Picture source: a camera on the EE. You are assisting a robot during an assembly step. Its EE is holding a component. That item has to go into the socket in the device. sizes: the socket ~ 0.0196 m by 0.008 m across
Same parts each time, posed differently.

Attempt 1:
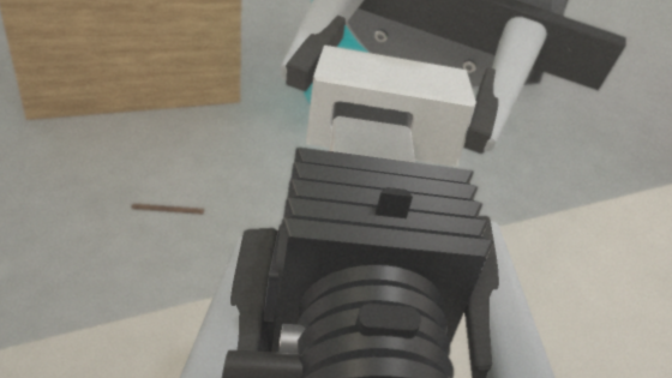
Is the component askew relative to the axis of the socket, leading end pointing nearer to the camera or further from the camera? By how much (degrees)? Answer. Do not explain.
Nearer, 3.5°
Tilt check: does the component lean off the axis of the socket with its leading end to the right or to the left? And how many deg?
Left, 3.0°

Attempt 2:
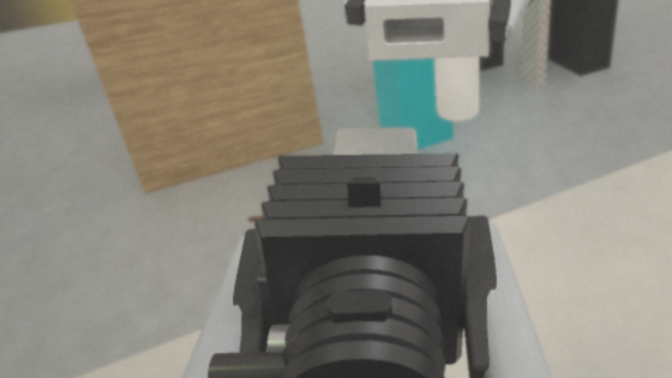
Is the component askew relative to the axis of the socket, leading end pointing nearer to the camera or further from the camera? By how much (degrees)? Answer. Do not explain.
Nearer, 2.5°
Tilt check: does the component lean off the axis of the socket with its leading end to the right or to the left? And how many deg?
Left, 2.6°

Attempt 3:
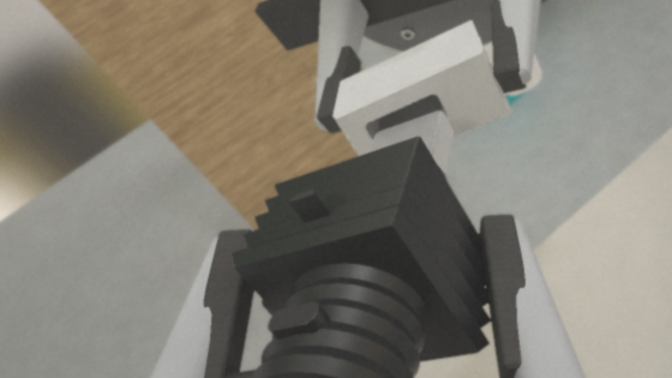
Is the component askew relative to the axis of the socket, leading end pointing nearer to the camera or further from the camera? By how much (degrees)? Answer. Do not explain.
Nearer, 3.9°
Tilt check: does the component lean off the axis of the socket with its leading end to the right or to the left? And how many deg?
Right, 12.2°

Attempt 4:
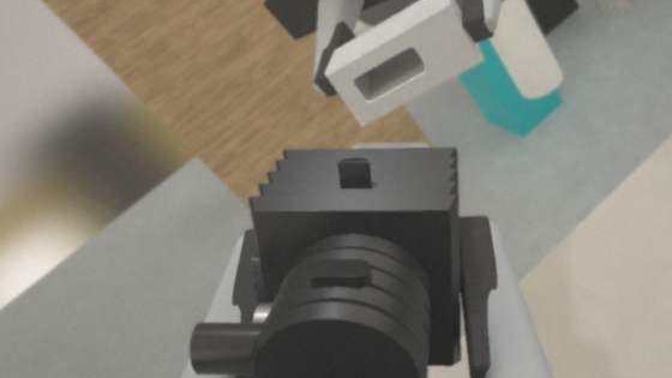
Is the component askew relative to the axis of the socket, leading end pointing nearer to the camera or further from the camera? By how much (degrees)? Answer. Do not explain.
Further, 4.6°
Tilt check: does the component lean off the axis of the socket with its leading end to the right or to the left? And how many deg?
Right, 4.0°
